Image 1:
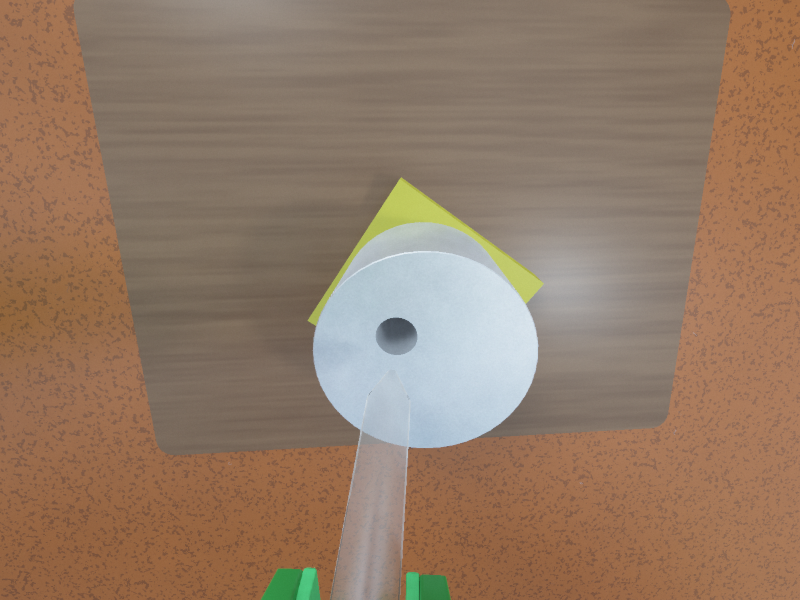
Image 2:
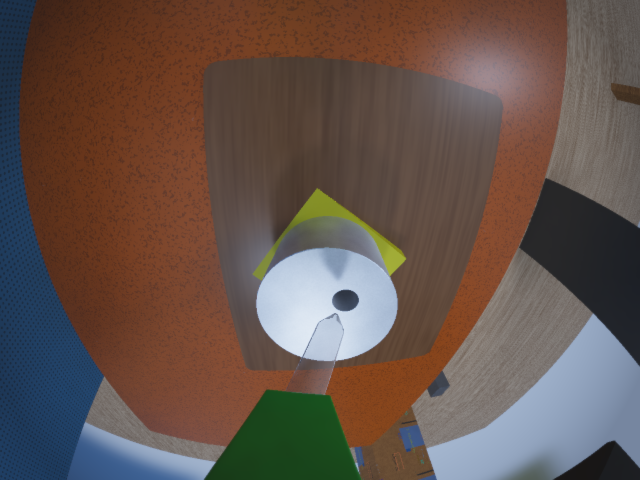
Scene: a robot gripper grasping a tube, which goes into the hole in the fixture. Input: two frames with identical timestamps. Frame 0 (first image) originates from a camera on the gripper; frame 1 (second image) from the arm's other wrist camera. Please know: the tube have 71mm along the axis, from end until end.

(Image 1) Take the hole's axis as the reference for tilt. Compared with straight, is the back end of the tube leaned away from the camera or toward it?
Away from the camera
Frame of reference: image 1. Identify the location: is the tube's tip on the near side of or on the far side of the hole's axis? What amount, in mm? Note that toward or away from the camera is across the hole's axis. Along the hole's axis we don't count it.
5.7 mm to the far side
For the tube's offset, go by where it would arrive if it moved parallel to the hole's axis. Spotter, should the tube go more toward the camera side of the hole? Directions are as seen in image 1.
Yes
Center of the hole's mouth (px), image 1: (396, 336)
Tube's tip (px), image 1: (391, 373)
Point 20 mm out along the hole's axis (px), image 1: (393, 367)
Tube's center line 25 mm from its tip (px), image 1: (383, 442)
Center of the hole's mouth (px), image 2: (345, 300)
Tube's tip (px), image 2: (335, 315)
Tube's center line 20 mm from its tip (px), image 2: (325, 342)
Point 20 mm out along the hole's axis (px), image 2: (347, 324)
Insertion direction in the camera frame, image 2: [0.04, -0.36, 0.93]
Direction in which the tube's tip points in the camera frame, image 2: [0.26, -0.32, 0.91]
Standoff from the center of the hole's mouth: 14.5 mm
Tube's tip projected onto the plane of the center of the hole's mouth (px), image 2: (335, 299)
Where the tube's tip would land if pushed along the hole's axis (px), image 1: (394, 350)
